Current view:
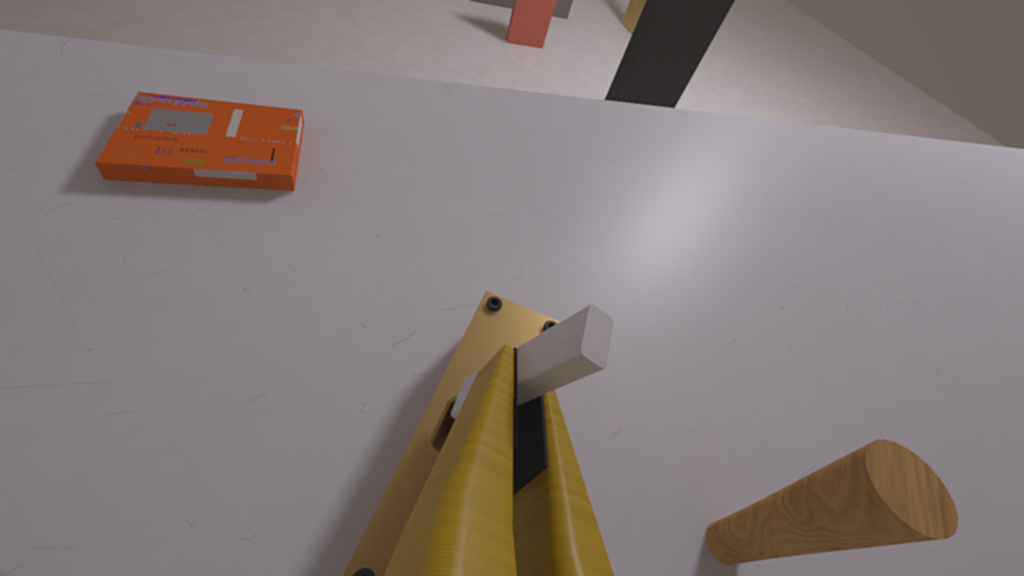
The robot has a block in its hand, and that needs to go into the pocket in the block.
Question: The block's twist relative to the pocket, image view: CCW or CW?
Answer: CCW
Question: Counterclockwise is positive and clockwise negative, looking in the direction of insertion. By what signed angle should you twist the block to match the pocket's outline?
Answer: -3°
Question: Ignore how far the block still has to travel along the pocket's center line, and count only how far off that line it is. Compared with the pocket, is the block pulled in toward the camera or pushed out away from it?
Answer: Pushed out
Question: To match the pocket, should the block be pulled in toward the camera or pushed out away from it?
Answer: Pulled in
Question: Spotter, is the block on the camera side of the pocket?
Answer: No
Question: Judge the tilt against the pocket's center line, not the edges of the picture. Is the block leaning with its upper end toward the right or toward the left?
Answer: Its upper end is leaning toward the right.
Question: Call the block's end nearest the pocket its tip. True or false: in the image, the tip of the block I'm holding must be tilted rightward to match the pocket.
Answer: True
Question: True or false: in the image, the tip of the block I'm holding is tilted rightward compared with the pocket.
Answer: False
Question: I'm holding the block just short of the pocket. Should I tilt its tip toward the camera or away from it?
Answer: Toward the camera.
